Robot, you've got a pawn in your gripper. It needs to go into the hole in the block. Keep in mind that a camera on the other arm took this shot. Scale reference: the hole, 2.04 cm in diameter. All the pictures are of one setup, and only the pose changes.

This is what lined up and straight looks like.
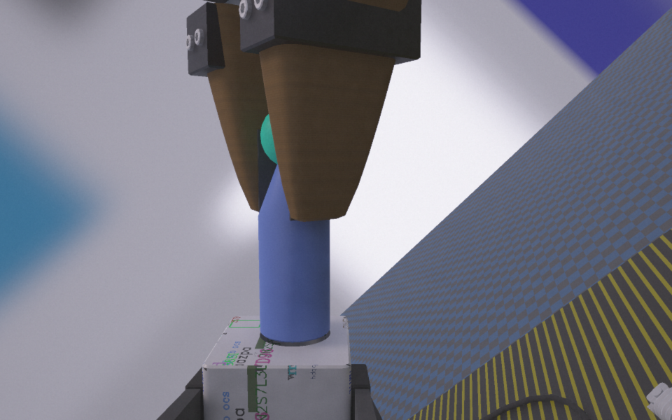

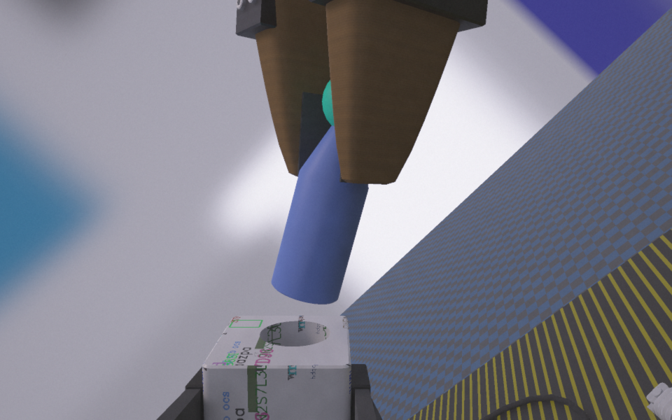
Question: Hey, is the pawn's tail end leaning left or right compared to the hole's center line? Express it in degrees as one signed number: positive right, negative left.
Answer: 15

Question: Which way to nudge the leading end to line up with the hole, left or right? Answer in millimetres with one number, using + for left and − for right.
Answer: 2.8

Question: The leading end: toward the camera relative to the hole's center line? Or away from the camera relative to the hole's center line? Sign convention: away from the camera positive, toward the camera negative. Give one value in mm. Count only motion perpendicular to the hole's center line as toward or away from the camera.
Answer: 1.6

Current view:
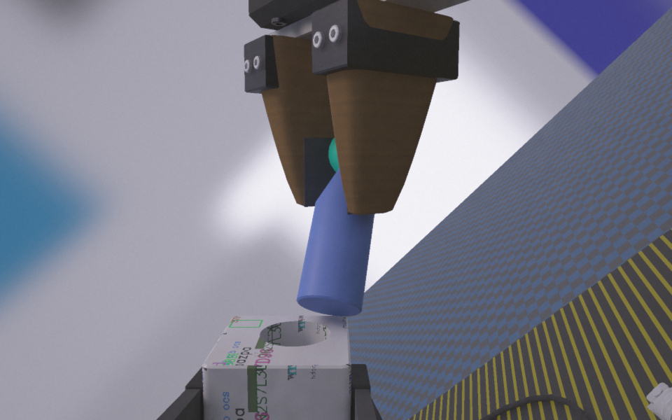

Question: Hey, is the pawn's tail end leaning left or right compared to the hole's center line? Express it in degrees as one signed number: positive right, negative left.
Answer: 10

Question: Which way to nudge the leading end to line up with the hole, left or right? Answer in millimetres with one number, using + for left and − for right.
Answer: 10.0

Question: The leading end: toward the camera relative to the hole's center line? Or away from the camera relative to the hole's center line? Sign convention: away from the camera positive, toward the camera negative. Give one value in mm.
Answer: 6.5

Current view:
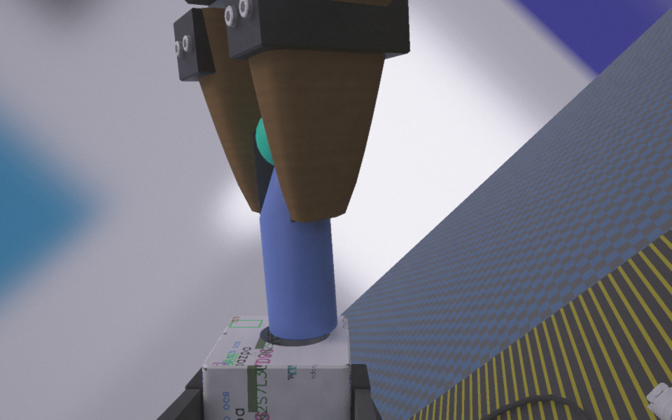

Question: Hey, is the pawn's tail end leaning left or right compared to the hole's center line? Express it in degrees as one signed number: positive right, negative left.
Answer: -4

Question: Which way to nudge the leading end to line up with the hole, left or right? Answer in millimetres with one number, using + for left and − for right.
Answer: 2.5

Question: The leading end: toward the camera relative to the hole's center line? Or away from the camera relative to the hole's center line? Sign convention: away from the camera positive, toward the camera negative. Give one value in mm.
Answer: 2.5
